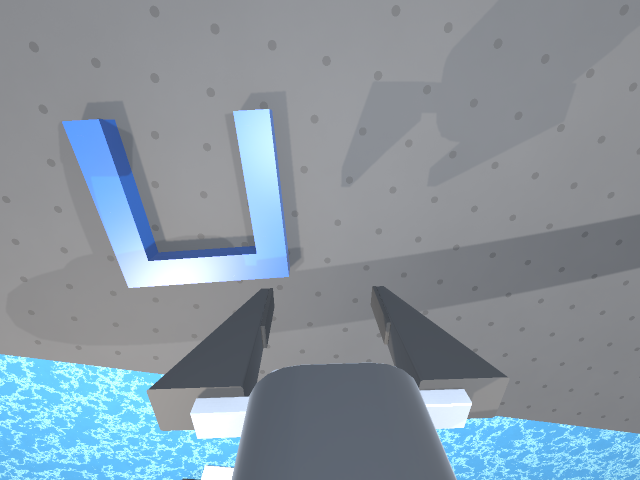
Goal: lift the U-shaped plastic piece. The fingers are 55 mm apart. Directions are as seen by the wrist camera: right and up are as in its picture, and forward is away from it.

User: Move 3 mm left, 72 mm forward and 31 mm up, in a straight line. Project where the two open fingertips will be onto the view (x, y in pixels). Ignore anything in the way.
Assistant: [284, 241] and [350, 240]

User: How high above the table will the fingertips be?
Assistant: -4 mm

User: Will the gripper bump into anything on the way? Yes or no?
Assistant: Yes

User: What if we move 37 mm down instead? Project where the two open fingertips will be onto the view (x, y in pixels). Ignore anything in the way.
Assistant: [273, 363] and [371, 360]

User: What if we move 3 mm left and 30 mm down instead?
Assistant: [268, 351] and [365, 348]

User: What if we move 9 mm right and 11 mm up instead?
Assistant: [289, 278] and [386, 276]

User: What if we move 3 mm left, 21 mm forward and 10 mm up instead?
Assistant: [274, 273] and [360, 272]
